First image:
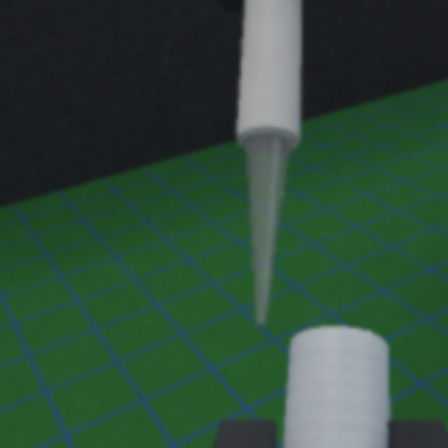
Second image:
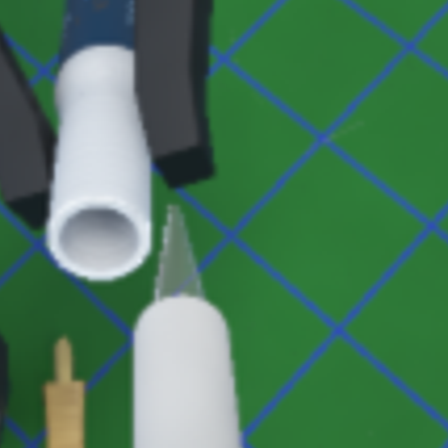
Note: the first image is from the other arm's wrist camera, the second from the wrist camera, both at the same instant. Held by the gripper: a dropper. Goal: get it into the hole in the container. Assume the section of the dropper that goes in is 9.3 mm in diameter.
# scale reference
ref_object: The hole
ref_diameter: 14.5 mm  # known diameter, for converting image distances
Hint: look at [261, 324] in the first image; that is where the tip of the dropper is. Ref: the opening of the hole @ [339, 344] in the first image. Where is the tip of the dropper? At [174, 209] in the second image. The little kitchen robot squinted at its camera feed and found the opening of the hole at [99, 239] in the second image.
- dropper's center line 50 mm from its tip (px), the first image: [269, 96]
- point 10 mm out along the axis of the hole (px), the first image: [340, 295]
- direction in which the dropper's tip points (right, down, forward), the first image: [-0.01, 0.88, -0.47]
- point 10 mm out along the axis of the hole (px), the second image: [97, 276]
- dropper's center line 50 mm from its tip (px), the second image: [183, 383]
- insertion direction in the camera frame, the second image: [0.00, -0.48, 0.88]
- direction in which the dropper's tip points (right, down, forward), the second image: [0.01, -0.33, 0.94]
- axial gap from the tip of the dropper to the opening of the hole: 1.7 mm
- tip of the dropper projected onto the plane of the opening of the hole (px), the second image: [174, 203]
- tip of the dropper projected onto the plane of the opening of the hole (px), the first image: [260, 332]
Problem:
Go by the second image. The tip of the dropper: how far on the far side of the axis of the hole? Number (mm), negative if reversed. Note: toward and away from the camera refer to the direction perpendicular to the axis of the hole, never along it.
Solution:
-8.1
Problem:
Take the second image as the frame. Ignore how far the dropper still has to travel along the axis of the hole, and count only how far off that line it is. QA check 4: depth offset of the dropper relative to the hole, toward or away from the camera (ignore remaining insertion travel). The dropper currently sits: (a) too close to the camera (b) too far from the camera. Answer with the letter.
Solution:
a
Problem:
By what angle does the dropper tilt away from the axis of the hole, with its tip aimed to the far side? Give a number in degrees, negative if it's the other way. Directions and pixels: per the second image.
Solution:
9
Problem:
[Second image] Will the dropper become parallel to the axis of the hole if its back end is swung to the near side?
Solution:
no
